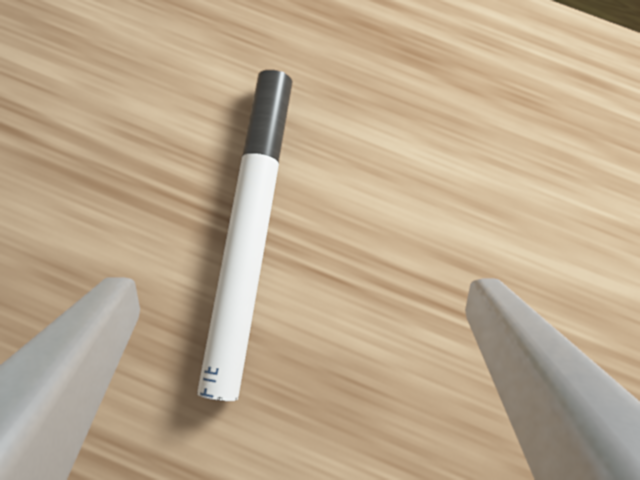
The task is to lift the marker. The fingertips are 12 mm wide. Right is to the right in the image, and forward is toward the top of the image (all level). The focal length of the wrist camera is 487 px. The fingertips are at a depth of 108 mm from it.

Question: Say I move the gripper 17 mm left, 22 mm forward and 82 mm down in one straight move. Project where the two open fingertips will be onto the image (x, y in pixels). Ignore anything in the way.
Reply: (167, 258) and (353, 259)

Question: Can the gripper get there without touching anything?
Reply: Yes.
